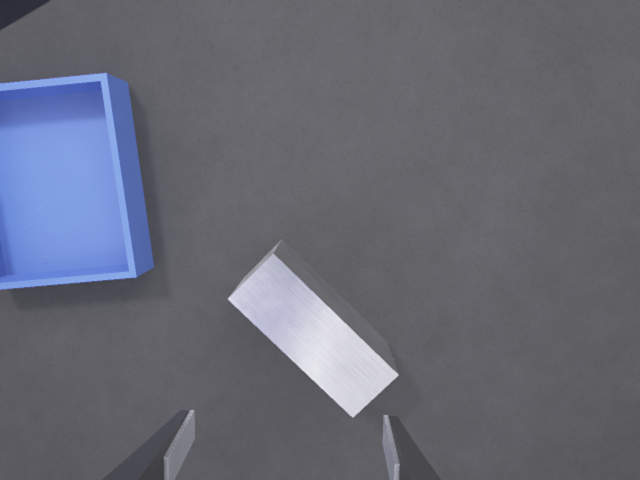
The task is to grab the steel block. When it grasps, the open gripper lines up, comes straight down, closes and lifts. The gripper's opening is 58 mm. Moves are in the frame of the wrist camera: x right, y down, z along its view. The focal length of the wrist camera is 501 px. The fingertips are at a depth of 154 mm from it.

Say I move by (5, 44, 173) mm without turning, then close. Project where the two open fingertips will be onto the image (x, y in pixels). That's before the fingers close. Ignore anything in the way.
(268, 394) and (357, 396)

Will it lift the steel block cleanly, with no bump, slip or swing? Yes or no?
No

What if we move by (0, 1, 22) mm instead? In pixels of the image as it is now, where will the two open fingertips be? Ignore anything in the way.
(210, 402) and (375, 407)

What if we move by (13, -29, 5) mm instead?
(239, 325) and (421, 330)

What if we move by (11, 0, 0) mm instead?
(229, 423) and (417, 429)
